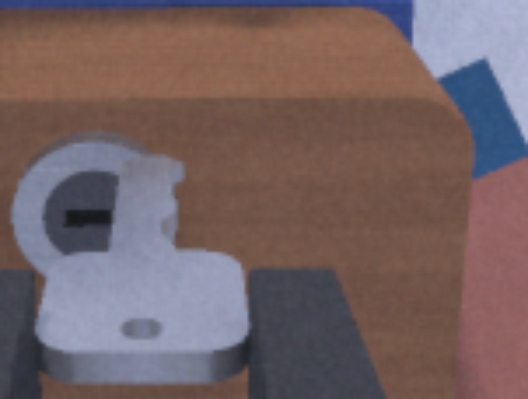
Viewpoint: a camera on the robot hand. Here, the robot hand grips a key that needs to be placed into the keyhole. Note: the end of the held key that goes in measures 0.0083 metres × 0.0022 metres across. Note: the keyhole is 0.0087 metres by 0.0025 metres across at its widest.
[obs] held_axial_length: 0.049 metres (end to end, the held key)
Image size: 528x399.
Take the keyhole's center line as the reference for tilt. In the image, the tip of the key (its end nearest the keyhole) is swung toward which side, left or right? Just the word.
right

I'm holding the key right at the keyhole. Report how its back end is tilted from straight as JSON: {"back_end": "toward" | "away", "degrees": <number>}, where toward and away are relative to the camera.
{"back_end": "toward", "degrees": 3}

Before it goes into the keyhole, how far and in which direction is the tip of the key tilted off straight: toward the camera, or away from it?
3° away from the camera

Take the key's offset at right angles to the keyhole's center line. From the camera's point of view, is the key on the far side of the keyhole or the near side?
The near side

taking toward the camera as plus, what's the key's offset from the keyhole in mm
+9.3 mm

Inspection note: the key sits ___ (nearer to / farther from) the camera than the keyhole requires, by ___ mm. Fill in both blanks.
Nearer to, 9.3 mm

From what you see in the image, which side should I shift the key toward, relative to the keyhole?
The left

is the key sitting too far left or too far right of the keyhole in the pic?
too far right

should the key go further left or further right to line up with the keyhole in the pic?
further left
